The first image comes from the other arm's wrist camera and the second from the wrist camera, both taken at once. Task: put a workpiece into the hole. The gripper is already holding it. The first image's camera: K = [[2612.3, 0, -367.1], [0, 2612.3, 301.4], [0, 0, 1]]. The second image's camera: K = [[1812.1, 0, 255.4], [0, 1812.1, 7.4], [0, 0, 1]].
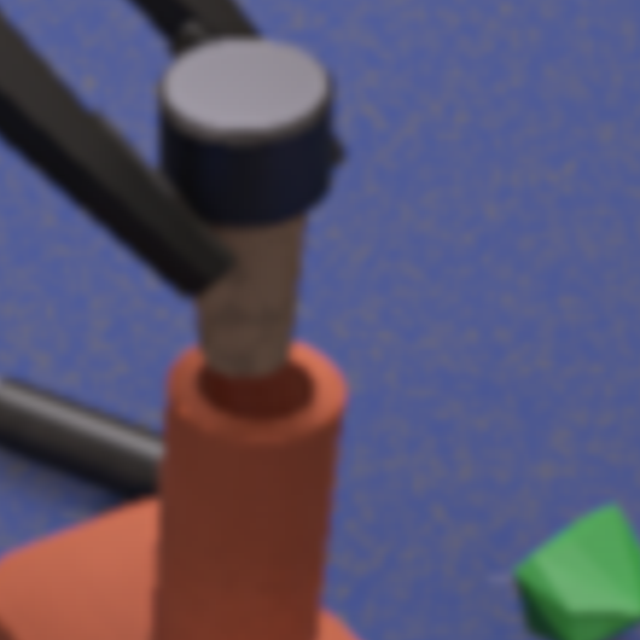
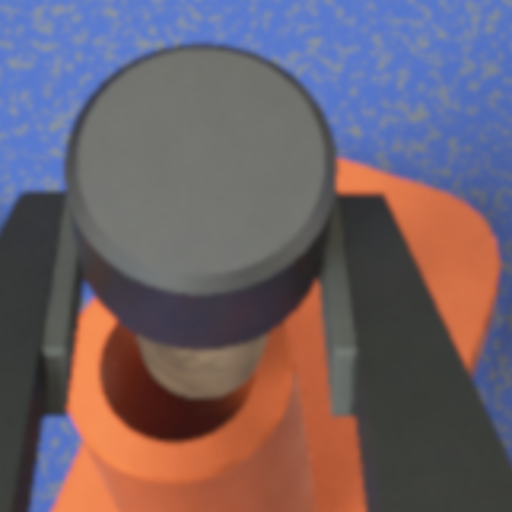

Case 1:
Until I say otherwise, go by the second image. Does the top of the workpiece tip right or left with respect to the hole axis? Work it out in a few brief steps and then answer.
Leading end at [202, 337]
30 mm back along its center line: [201, 203]
If it were straight, that would be at [164, 195]
The difference has a component of 33.4 px right
At about 13.49 px/mm, that's 33.4 / 13.49 = 2.5 mm
Its top leans asin(2.5 / 30) = 5° that way, so its leading end points left
Final answer: Right

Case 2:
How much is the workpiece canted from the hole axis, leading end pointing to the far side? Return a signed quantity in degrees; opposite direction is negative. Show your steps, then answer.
If it were straight, the workpiece would be seen about 21° from end-on
It's seen about 19° from end-on
Its top leans 21 - 19 = 2° to the near side, so its leading end points to the far side
Final answer: +2

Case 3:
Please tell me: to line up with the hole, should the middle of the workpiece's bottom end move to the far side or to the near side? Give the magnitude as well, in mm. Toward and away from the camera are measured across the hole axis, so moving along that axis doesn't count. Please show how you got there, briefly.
The second image: leading end at [202, 337], hole at [177, 365]
The first image: leading end at [245, 346], hole at [255, 384]
Let g be the gap along the axis, d the offset away from the second image's camera, and s the offset to the right in the second image
s ≈ 2.9 mm
In the second image it looks 1.6 mm out along the axis: 0.35 g + 0.94 d - 0.02 s = 1.6
In the first image it looks 4.4 mm out along the axis: 0.8 g - 0.13 d - 0.59 s = 4.4
Solving: g = 7.5 mm, d = -1.0 mm
Final answer: 1.0 mm to the far side
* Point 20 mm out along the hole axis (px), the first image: [268, 248]
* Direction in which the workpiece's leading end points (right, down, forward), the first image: [0.15, 0.78, 0.61]
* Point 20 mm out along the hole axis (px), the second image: [151, 283]
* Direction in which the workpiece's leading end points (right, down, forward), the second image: [-0.02, 0.49, 0.87]
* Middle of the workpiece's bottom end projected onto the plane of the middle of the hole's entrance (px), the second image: [210, 365]
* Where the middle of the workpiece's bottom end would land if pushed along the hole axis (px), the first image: [241, 396]

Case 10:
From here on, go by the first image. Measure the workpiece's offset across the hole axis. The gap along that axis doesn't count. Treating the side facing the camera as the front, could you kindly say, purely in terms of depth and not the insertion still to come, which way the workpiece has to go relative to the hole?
Toward the back

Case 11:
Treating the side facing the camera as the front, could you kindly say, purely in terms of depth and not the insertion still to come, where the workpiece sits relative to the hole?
In front of it
